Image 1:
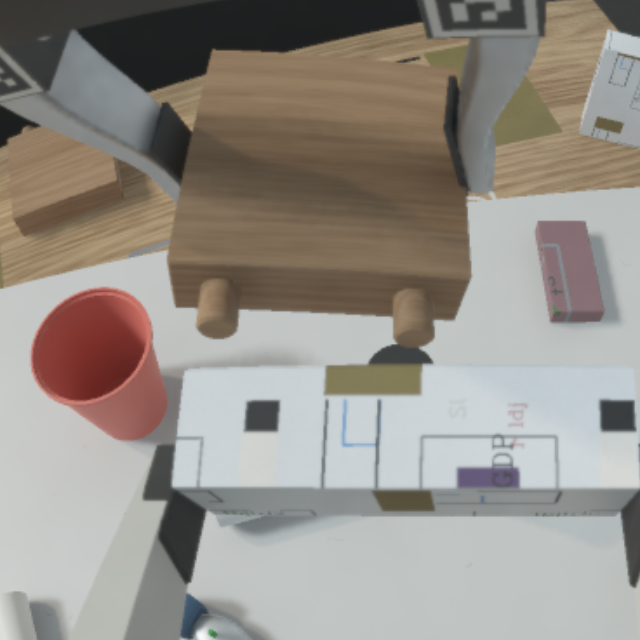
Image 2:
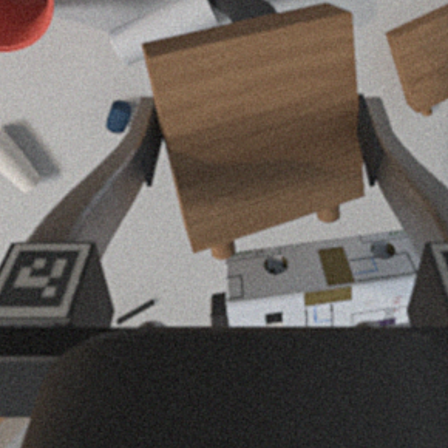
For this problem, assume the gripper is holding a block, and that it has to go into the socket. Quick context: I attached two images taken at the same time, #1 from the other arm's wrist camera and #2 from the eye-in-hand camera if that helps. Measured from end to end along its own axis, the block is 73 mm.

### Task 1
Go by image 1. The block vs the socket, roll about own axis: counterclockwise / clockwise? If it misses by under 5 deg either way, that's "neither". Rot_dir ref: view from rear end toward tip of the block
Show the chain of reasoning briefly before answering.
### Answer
Across its tip, its midline runs from (196, 329) to (433, 340)
Matched to the socket, that would run from (201, 343) to (435, 326)
So it's rolled about 13° counterclockwise
=> counterclockwise
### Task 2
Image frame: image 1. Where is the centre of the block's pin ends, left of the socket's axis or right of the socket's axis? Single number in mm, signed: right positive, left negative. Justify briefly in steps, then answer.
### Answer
Tip at (315, 333), socket at (403, 391)
Gap along the axis ≈ 12.5 mm
Pushed straight in, it lands at (310, 395)
Its miss has a component of 92.9 px left
Scale that way ≈ 5.44 px/mm
Offset = 92.9 / 5.44 = 17.1 mm
=> -17.1
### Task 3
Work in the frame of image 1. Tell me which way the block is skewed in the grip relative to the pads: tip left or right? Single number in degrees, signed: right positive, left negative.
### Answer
8
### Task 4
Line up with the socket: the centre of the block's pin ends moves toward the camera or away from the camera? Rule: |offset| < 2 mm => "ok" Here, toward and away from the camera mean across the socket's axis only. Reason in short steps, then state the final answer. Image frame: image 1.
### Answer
Image 1: tip at (315, 333), socket at (403, 391)
Image 2: tip at (277, 234), socket at (329, 257)
Let g be the gap along the axis, d the offset away from image 1's camera, and s the offset to the right in image 1
s ≈ -17.1 mm
In image 1 it looks 10.6 mm out along the axis: 0.94 g - 0.35 d - 0.02 s = 10.6
In image 2 it looks 6.6 mm out along the axis: 0.68 g + 0.68 d + 0.28 s = 6.6
Solving: g = 12.5 mm, d = 4.3 mm
=> toward
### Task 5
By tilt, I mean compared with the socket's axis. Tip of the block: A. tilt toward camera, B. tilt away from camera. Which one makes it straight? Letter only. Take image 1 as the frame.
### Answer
B
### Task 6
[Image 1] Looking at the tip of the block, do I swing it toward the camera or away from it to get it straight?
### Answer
Away
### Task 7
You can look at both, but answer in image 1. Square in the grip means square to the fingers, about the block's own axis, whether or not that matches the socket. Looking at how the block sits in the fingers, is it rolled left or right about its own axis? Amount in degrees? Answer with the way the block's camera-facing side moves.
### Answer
right, 19 deg
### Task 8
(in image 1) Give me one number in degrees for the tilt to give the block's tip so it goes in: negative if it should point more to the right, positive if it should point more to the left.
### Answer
+2°
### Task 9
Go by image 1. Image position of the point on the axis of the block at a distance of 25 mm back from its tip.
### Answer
(320, 231)
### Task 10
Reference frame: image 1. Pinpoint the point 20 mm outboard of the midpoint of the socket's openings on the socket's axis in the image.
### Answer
(407, 293)
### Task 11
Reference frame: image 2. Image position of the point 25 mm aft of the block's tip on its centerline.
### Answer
(268, 171)
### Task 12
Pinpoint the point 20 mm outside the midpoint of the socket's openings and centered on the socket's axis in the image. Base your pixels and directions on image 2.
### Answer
(329, 213)
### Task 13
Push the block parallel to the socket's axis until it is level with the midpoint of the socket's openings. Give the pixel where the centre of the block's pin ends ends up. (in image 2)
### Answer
(279, 260)
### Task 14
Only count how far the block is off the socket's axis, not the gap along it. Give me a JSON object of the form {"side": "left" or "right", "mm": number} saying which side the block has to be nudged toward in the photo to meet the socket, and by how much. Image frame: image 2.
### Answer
{"side": "right", "mm": 17.5}
